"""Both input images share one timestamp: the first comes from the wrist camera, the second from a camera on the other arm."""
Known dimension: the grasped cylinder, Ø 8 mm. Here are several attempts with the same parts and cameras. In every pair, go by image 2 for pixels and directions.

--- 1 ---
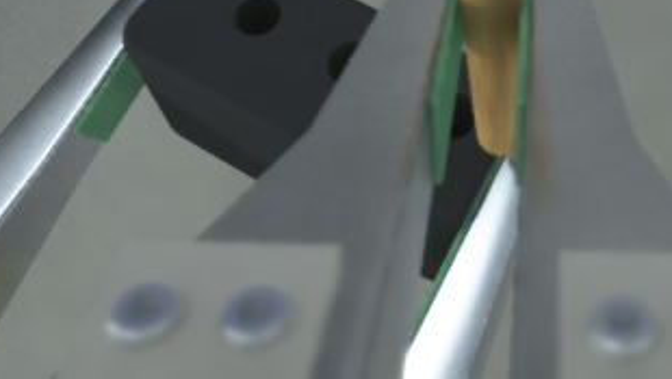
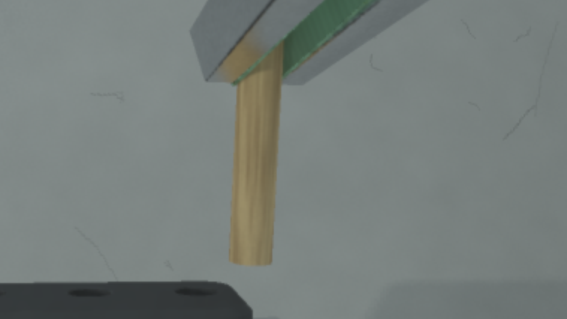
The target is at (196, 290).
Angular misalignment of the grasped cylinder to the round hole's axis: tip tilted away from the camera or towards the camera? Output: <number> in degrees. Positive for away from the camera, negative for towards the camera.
2.8

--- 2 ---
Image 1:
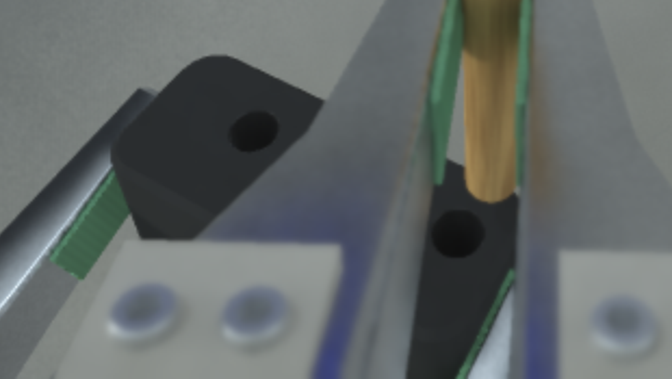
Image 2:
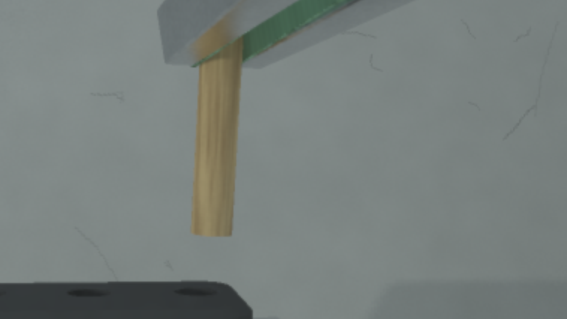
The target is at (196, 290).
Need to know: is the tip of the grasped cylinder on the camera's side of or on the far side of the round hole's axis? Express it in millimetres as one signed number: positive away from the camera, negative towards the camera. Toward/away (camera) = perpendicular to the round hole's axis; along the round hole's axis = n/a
5.3
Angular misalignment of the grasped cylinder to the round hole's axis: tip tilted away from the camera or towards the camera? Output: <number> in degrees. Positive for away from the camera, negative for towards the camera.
0.8
